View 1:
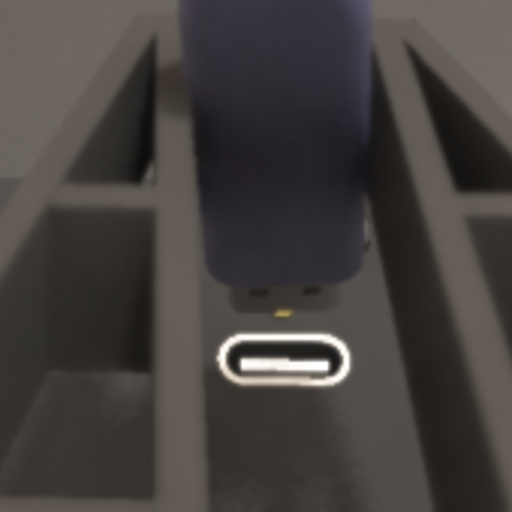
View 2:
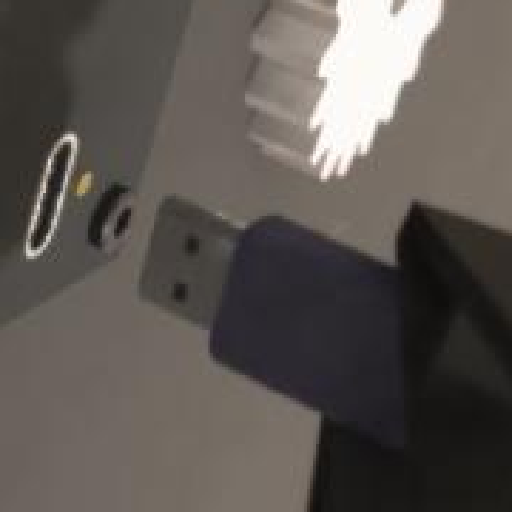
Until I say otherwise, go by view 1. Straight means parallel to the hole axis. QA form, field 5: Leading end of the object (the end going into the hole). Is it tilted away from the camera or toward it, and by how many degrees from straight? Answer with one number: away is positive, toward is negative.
5°

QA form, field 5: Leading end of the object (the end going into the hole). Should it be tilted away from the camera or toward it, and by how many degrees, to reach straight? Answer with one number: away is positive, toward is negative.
-5°
